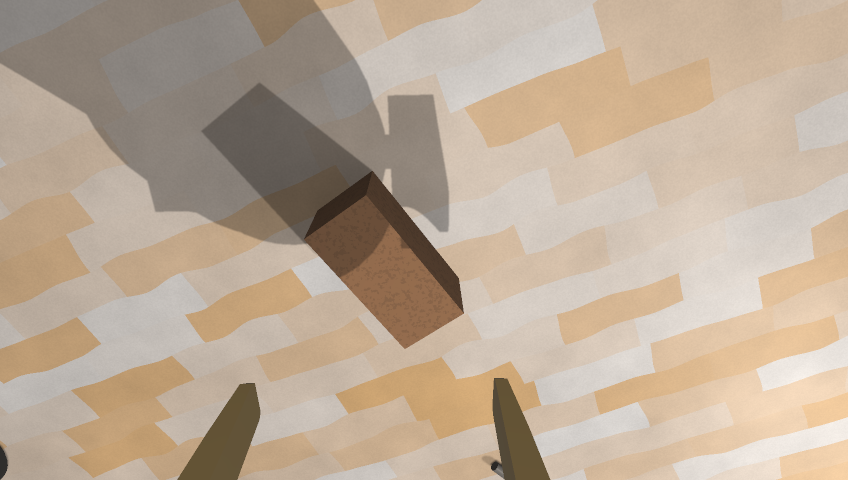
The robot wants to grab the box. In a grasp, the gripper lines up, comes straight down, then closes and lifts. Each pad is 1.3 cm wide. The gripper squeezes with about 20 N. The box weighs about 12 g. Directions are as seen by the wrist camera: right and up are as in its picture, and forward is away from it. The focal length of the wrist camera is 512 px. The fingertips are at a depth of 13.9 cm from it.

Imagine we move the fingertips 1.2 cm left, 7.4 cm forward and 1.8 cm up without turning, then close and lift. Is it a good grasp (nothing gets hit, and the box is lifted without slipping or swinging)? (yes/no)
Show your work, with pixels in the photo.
Open fingertips: (286, 299) and (439, 296)
Their height above the table: 1.1 cm
Way in: a finger hits the box at (441, 308).
Answer: no

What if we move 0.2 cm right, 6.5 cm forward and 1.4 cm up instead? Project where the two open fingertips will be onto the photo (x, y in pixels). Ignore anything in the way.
(315, 311) and (475, 308)

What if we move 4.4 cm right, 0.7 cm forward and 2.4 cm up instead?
(418, 307) and (641, 302)

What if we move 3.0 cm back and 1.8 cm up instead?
(212, 354) and (512, 348)

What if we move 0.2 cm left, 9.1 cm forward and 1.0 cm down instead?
(318, 356) and (460, 353)
